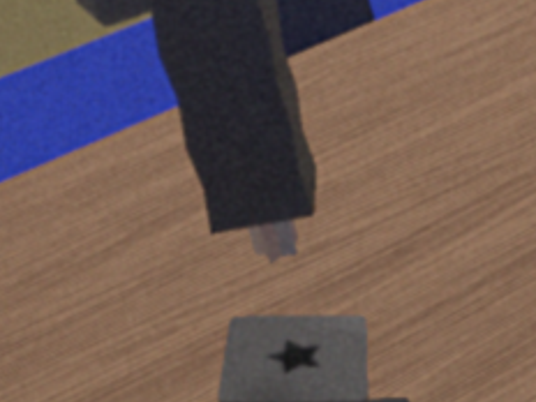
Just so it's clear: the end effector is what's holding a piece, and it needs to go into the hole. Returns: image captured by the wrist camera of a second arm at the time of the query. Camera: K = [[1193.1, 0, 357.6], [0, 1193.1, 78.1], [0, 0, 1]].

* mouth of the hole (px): (295, 356)
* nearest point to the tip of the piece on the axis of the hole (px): (293, 277)
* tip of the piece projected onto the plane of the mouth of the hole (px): (281, 327)
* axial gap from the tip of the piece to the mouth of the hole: 9.5 mm
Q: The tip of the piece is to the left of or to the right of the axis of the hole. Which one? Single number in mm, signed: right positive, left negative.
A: -1.4
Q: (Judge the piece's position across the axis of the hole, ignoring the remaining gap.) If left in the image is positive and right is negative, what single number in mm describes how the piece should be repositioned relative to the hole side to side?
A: -1.4 mm
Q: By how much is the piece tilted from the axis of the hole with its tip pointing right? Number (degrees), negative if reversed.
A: +11
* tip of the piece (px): (278, 250)
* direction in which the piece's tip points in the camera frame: [0.20, 0.90, 0.40]
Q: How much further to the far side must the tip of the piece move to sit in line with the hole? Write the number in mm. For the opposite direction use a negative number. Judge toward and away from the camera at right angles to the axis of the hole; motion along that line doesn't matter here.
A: -5.2
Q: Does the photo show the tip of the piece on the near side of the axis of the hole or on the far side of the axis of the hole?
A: far side
